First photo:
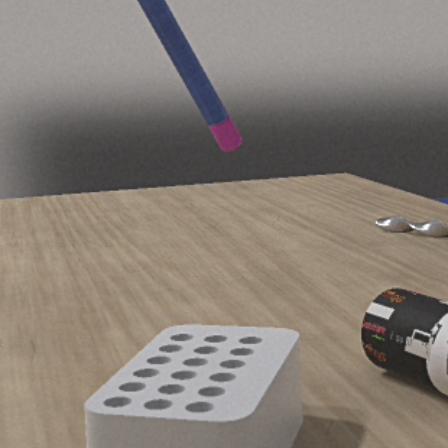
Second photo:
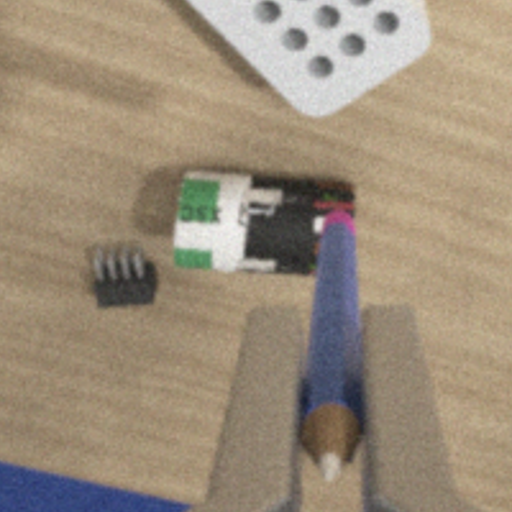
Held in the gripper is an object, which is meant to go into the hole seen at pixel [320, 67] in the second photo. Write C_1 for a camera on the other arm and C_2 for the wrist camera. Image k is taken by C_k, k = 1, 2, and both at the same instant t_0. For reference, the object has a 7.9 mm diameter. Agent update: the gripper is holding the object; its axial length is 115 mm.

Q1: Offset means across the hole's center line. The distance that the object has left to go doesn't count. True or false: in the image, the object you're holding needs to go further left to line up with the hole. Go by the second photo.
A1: True

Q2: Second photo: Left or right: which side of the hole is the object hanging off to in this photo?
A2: right

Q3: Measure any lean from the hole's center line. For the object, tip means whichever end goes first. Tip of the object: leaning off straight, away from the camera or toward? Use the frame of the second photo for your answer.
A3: Away
